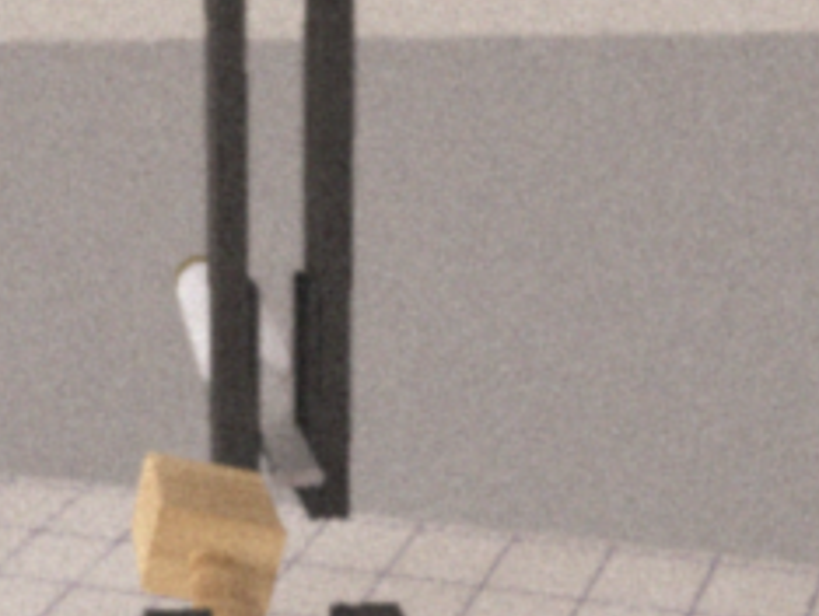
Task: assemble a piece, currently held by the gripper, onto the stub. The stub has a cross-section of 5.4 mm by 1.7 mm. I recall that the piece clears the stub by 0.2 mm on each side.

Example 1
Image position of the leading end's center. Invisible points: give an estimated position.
(196, 501)
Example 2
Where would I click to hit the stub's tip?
(298, 478)
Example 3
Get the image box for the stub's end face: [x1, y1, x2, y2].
[272, 469, 323, 486]
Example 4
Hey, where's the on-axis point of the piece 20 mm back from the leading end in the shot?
(212, 558)
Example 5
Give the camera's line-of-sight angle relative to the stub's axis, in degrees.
16
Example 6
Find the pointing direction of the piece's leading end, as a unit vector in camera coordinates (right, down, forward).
[-0.05, -0.36, 0.93]
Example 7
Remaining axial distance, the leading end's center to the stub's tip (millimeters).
6.8 mm
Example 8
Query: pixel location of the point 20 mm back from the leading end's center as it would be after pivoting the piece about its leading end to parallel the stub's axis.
(209, 558)
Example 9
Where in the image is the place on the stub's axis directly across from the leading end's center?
(305, 494)
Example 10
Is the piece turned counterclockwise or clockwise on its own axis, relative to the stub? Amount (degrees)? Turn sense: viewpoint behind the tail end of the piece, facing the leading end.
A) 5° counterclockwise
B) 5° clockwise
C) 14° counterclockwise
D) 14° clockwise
D
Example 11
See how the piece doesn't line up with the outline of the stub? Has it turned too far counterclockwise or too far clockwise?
clockwise
